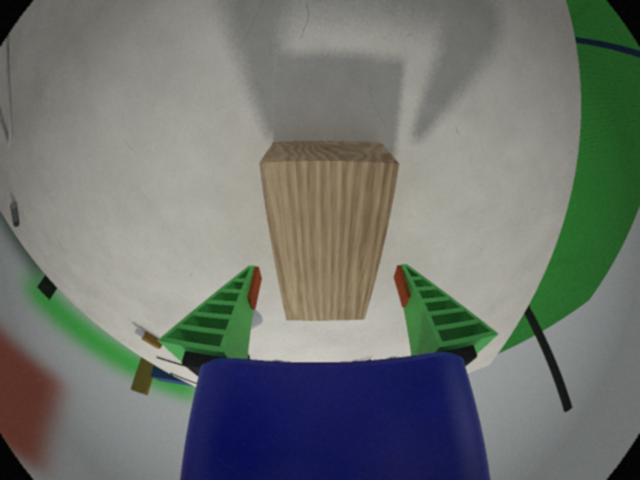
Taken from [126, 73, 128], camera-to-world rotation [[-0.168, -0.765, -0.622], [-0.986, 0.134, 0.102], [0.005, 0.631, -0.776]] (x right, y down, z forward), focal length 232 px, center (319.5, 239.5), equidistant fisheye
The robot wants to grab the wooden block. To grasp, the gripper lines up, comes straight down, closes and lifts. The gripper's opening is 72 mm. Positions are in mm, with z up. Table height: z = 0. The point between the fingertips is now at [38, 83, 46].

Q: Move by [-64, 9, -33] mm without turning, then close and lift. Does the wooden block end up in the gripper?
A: Yes

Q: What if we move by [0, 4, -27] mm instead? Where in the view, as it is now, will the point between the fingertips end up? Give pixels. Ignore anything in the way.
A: [319, 240]
